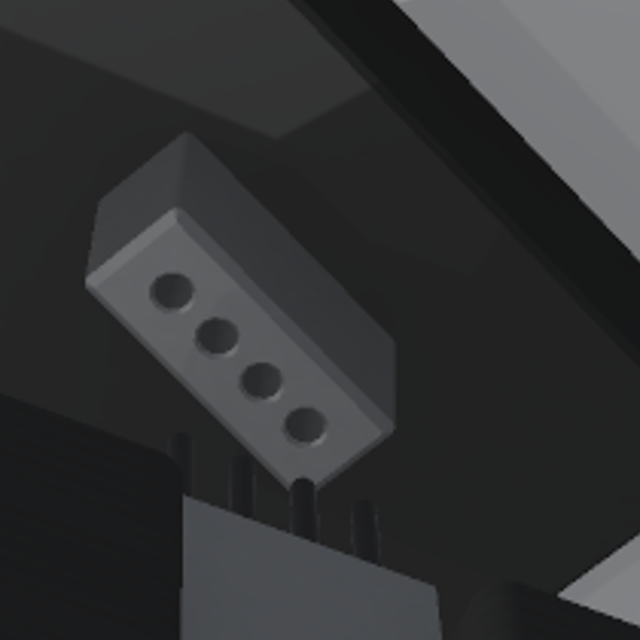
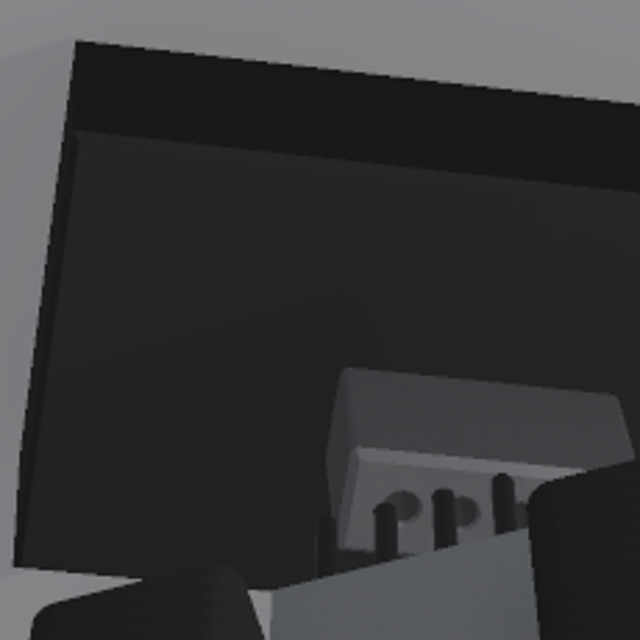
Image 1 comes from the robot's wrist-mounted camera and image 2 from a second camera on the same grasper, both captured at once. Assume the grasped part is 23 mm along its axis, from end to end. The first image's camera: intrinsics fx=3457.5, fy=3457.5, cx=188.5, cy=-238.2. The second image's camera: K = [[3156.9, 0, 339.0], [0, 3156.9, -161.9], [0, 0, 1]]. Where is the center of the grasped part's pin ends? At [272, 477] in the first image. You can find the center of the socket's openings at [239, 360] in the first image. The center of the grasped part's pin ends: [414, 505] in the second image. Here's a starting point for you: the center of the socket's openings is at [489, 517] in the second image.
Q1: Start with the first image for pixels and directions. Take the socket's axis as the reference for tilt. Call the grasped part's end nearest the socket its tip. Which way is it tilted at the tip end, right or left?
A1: left
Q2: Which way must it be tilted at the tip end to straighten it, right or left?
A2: right
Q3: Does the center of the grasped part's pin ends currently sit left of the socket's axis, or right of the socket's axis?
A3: right
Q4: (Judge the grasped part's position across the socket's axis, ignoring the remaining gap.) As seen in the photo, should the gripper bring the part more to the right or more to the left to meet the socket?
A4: It should bring it more to the left.
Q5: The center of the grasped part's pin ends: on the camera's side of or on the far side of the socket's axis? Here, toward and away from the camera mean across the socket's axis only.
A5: far side
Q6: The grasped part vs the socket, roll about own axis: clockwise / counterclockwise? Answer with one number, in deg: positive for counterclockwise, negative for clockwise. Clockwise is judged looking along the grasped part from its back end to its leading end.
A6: 25
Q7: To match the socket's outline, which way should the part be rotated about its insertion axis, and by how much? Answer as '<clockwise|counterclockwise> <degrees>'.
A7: clockwise 25
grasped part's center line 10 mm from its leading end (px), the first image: [278, 631]
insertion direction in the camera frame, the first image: [0.06, -0.32, 0.94]
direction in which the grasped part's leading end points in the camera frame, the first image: [0.00, -0.35, 0.94]
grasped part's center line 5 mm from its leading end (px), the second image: [417, 573]
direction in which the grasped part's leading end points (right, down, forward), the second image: [0.00, -0.35, 0.94]
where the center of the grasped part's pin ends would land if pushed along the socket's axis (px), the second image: [410, 477]
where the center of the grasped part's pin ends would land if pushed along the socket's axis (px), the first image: [274, 448]
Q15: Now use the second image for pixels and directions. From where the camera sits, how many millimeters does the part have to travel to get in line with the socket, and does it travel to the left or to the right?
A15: 3.0 mm, to the right
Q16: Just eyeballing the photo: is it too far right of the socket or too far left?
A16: It's too far left.
